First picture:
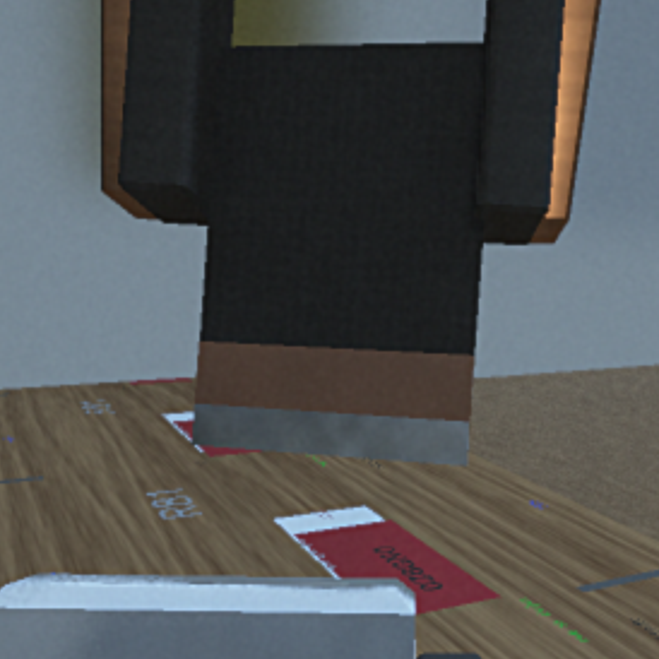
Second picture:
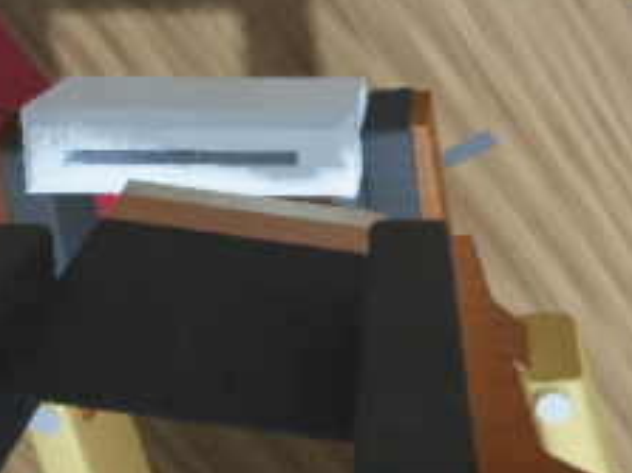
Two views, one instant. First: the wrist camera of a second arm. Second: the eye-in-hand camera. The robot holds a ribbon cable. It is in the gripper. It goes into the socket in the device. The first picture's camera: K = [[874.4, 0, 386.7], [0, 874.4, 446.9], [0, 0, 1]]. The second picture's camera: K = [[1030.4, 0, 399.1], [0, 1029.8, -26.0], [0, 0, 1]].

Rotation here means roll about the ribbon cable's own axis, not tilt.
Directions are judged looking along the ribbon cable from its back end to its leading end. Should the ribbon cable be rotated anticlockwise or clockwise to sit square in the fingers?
Anticlockwise

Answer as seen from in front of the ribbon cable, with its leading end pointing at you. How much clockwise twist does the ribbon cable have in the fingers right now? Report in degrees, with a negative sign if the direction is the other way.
-9
